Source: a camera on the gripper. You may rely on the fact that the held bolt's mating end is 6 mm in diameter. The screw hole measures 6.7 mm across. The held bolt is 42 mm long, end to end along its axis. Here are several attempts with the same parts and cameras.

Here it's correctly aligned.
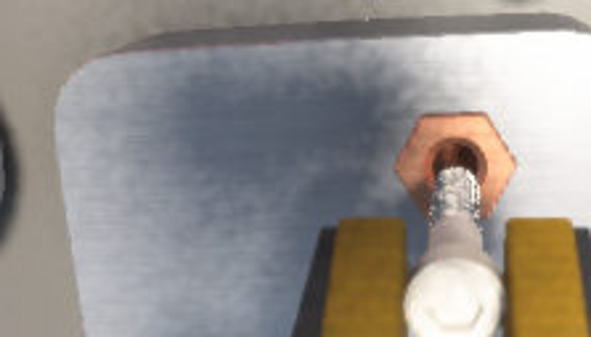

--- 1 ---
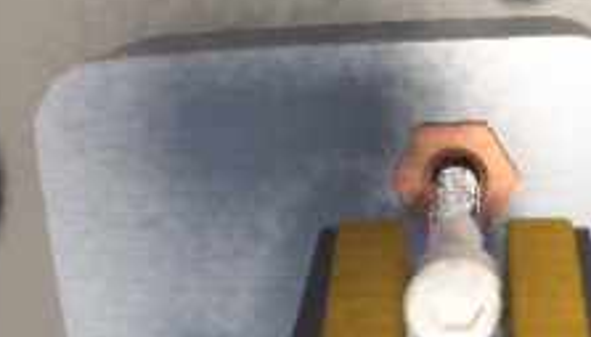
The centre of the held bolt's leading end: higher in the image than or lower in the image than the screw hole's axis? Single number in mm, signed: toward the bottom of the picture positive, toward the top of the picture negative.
+0.1
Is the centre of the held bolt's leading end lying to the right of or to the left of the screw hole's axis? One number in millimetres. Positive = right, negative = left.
0.0
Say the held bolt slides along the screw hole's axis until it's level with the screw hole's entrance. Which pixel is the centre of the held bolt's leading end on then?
(455, 181)

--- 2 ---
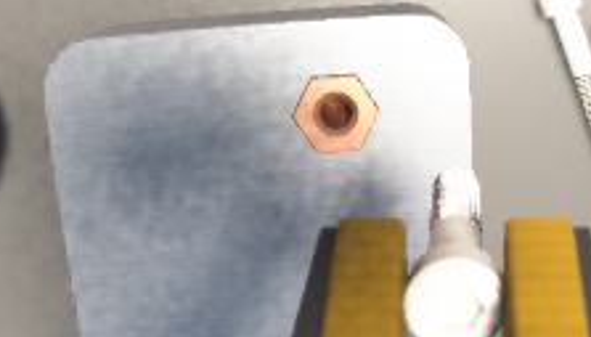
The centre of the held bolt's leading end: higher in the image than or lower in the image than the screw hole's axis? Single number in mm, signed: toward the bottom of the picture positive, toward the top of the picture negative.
-2.8
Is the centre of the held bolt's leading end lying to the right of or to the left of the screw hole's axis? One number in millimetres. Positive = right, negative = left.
+17.6
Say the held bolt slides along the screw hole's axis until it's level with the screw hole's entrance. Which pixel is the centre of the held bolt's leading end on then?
(424, 98)

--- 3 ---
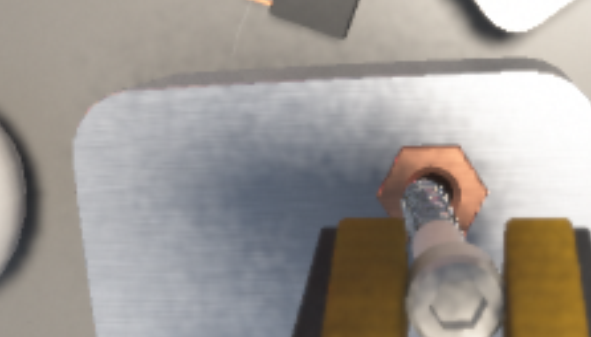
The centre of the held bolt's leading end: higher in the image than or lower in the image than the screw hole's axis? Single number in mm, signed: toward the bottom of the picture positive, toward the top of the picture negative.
-4.6
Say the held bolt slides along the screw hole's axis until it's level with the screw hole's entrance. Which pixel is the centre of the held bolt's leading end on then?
(431, 166)

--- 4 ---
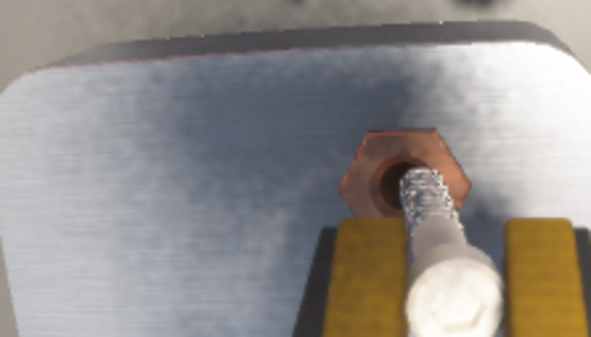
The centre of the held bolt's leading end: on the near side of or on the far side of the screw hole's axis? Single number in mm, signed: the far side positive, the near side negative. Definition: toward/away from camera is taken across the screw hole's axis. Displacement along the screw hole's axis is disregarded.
-0.8
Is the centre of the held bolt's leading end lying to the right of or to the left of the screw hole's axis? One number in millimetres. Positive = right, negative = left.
+2.3
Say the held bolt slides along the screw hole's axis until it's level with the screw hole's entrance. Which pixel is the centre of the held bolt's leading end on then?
(422, 186)

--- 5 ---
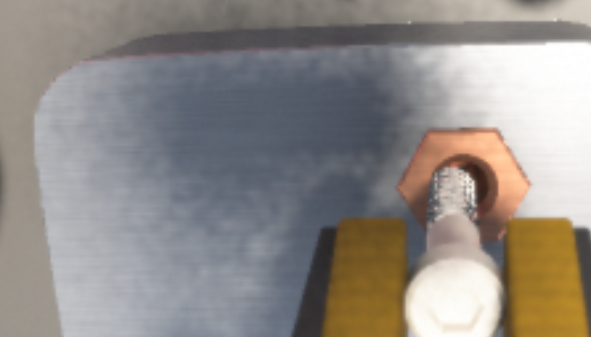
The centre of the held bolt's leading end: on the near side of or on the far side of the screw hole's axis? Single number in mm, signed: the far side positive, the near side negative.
-0.1
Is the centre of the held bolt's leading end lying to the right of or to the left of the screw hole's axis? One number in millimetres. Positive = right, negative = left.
-1.6
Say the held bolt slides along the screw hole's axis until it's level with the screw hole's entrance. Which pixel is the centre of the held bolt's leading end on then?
(451, 187)

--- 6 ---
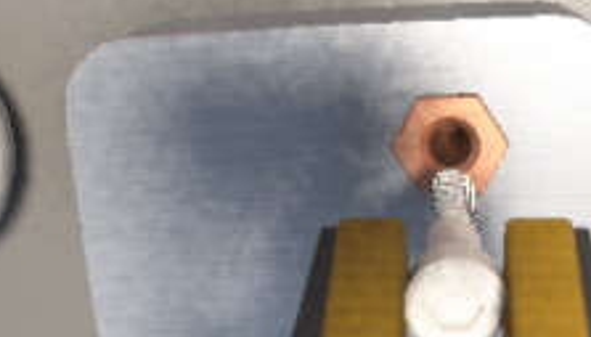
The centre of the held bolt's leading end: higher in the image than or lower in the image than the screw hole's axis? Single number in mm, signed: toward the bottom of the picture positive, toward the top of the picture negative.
+1.9
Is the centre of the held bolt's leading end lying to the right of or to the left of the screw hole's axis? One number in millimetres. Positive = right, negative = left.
+0.2
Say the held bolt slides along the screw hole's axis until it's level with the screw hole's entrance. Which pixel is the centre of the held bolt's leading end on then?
(451, 159)

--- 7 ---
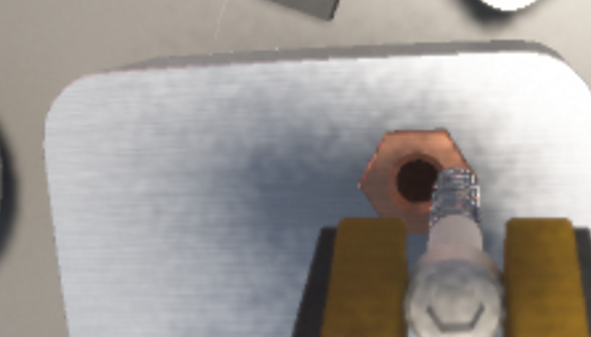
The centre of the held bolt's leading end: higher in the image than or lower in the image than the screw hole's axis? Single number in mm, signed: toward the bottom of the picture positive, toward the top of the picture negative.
-2.6
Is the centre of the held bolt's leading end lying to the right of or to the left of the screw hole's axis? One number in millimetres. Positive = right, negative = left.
+6.2
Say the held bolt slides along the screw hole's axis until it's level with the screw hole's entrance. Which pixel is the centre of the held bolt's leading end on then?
(459, 166)
